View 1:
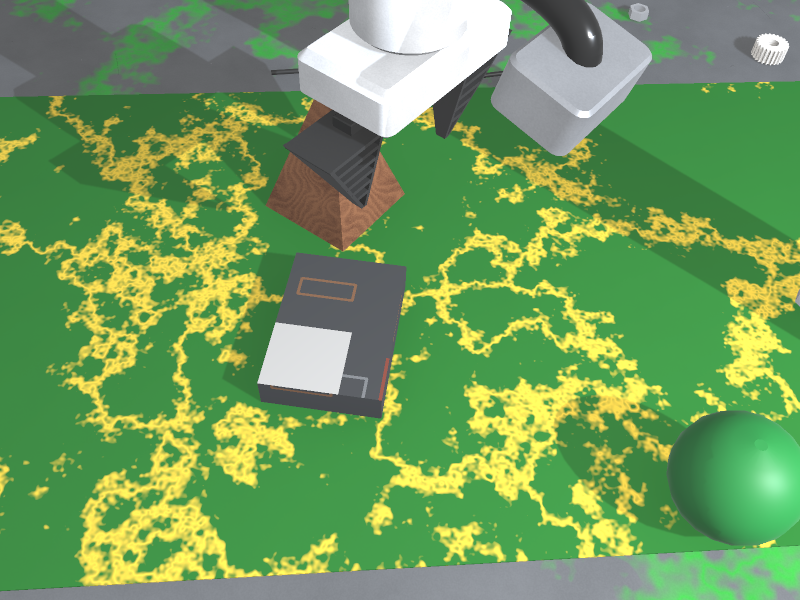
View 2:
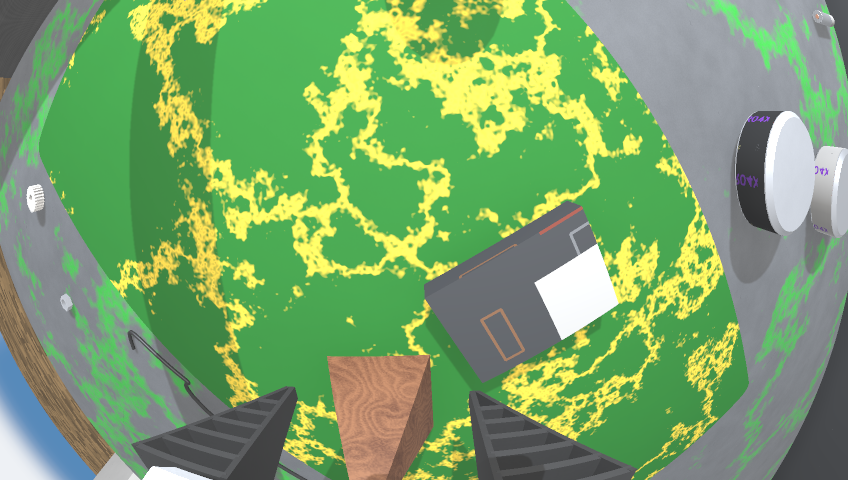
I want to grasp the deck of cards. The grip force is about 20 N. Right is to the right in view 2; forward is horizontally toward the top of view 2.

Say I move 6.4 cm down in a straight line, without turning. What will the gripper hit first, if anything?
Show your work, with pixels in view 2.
Path of the gripper's tip: (380, 398) to (392, 316)
Height above the table: 6.5 cm to 0.1 cm
After 4.9 cm, a finger hits the deck of cards at (456, 335).
Answer: The deck of cards
